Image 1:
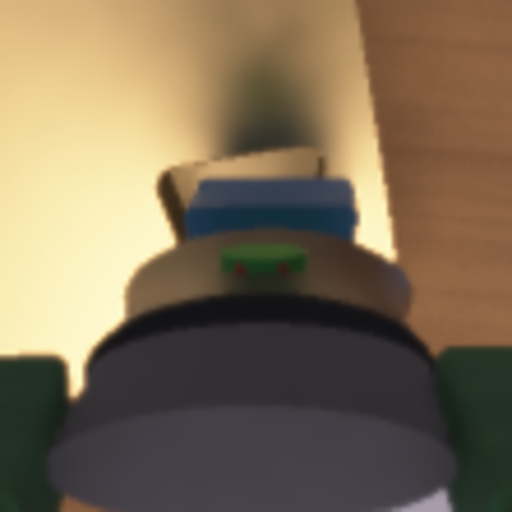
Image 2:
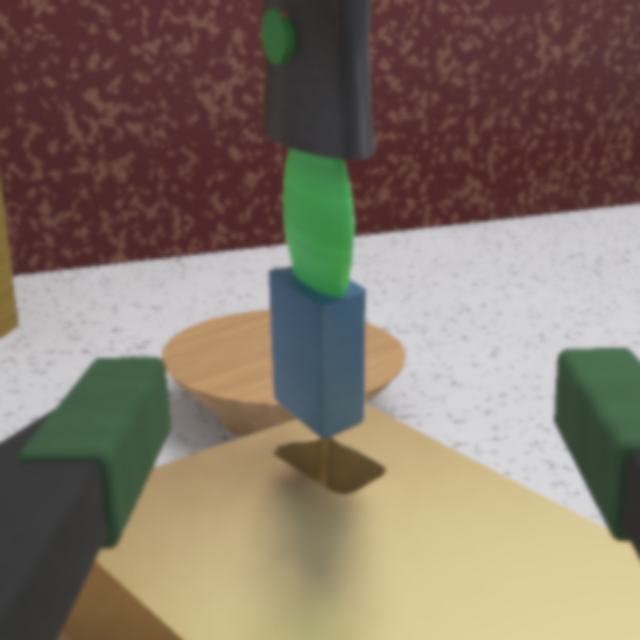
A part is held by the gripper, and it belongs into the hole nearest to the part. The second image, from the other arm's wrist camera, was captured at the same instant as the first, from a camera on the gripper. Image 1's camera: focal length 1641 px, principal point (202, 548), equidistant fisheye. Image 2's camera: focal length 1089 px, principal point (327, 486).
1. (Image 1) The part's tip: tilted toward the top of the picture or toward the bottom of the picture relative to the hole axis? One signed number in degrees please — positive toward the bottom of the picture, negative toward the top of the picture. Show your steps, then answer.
Tip at (276, 217)
50 mm back along its center line: (268, 286)
If it were straight, that would be at (281, 305)
The difference has a component of 19.5 px toward the top of the picture
At about 8.61 px/mm, that's 19.5 / 8.61 = 2.3 mm
Its rear end leans asin(2.3 / 50) = 3° that way, so its tip points toward the bottom of the picture
Answer: 3

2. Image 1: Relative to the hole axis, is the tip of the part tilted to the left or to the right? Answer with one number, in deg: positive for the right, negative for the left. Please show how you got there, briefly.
Tip at (276, 217)
50 mm back along its center line: (268, 286)
If it were straight, that would be at (281, 305)
The difference has a component of 12.5 px to the left
At about 8.91 px/mm, that's 12.5 / 8.91 = 1.4 mm
Its rear end leans asin(1.4 / 50) = 2° that way, so its tip points to the right
Answer: 2

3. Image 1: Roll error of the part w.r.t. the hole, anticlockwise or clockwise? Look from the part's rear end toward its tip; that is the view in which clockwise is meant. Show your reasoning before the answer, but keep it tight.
Across its tip, its midline runs from (204, 218) to (348, 217)
Matched to the hole, that would run from (205, 228) to (347, 206)
So it's rolled about 8° clockwise
Answer: Clockwise

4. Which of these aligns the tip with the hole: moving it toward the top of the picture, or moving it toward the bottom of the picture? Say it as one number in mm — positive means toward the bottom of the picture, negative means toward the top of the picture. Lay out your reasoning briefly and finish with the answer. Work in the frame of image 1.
Tip at (276, 217), hole at (245, 206)
Gap along the axis ≈ 9.8 mm
Pushed straight in, it lands at (275, 204)
Its miss has a component of 2.0 px toward the top of the picture
Scale that way ≈ 6.62 px/mm
Offset = 2.0 / 6.62 = 0.3 mm
Answer: 0.3
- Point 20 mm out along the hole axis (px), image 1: (244, 234)
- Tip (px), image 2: (320, 412)
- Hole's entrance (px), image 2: (331, 462)
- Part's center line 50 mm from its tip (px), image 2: (316, 170)
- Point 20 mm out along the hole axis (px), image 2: (333, 373)
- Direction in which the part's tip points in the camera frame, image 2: [0.01, 0.85, 0.53]
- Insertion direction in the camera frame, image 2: [-0.02, 0.87, 0.49]
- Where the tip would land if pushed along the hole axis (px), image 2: (320, 453)

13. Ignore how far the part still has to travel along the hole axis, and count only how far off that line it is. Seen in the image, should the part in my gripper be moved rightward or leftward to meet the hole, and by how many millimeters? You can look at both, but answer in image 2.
Rightward, 2.4 mm
